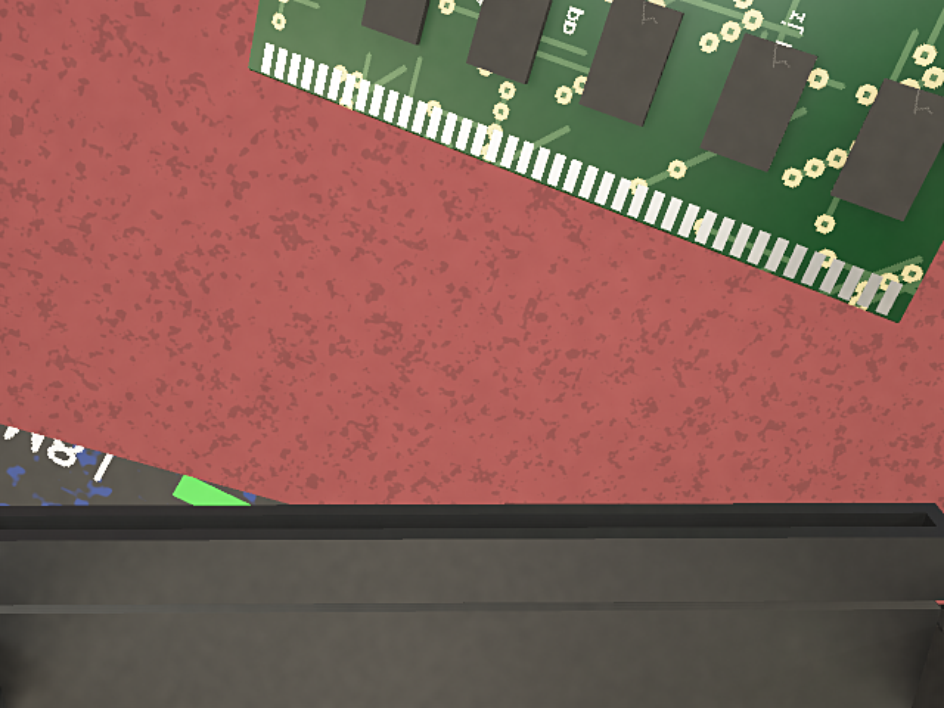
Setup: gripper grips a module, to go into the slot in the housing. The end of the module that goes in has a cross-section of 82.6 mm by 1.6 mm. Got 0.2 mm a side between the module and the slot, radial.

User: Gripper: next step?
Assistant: Tilt the module's rear end 16° left, pivoting on its leading end. Twist it 24° counterclockwise, as seen from its rear end. Shift the module 7.1 mm left and 37.8 mm to the near side. Then push it straight in.

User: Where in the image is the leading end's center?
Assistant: (542, 183)

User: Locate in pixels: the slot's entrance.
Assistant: (463, 521)

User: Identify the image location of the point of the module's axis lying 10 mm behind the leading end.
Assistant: (569, 98)

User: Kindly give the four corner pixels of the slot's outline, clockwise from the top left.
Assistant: (11, 515), (908, 512), (919, 526), (0, 529)

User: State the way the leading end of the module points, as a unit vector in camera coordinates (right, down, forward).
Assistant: [-0.28, 0.87, 0.41]

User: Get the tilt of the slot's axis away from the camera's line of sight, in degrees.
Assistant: 53°

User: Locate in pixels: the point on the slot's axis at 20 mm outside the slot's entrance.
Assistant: (463, 312)

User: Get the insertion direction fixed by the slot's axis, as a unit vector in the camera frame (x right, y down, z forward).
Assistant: [-0.01, 0.90, 0.43]

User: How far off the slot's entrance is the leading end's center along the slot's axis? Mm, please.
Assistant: 20.3 mm

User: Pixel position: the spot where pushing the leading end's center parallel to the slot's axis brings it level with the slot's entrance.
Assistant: (536, 340)

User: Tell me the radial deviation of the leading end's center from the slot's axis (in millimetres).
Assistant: 38.4 mm
